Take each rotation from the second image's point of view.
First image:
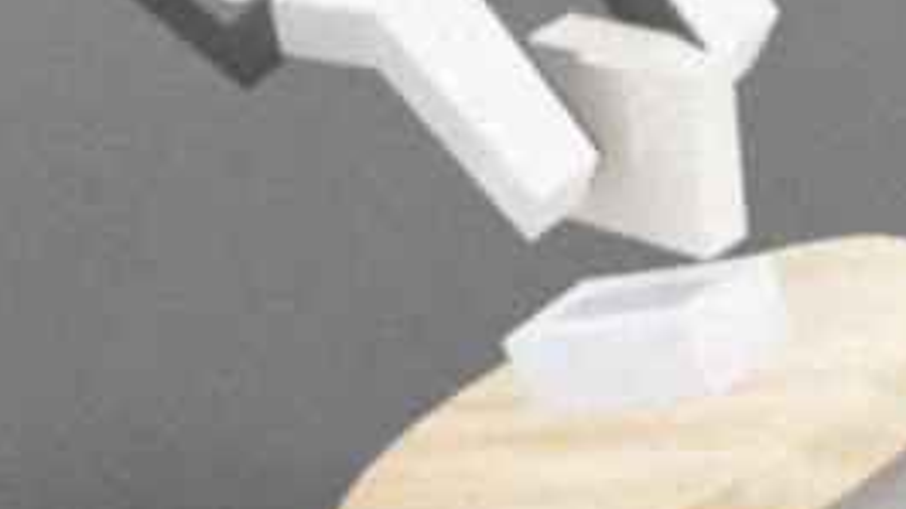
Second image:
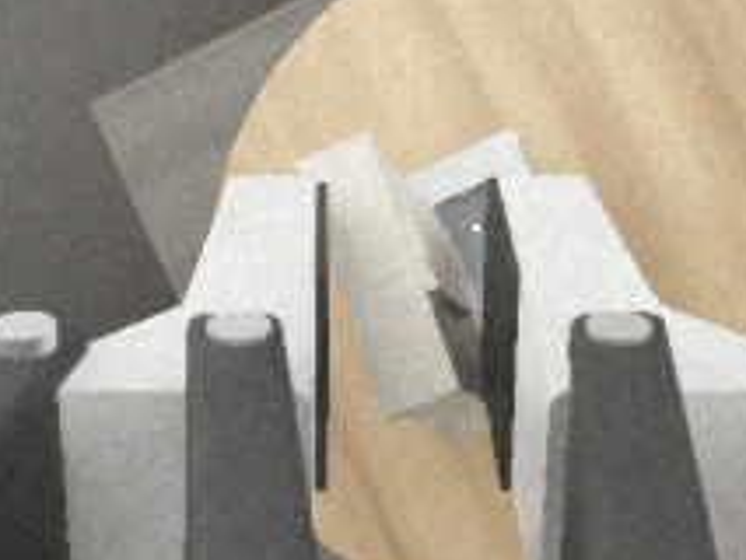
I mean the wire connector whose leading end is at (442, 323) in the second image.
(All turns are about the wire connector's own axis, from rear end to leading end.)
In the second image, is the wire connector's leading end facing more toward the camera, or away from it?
Away
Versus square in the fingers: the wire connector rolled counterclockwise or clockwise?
Counterclockwise
